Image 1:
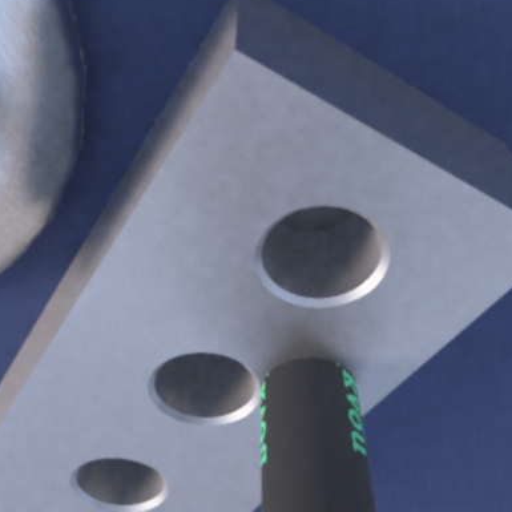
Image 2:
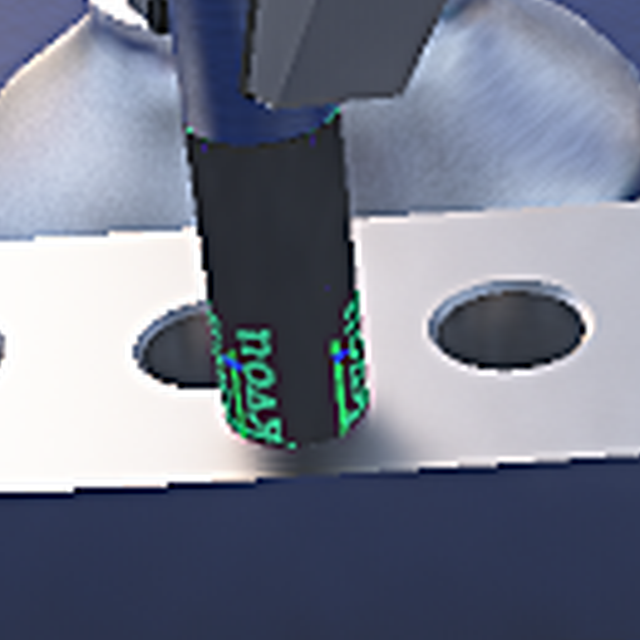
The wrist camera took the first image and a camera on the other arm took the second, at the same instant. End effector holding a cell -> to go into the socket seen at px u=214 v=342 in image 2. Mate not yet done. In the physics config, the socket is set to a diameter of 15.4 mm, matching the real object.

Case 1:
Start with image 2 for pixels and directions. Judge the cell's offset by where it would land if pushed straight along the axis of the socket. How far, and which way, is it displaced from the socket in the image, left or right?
7.3 mm right
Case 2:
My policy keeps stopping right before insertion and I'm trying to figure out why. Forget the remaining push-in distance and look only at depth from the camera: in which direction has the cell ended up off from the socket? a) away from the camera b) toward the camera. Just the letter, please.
b
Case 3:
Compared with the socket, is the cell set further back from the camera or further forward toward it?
Further forward
